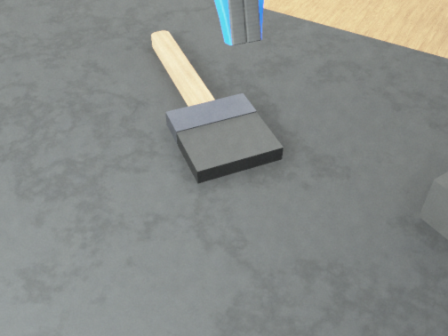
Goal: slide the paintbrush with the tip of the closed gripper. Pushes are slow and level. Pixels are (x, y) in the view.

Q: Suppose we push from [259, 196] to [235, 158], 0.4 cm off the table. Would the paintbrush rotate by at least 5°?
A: No
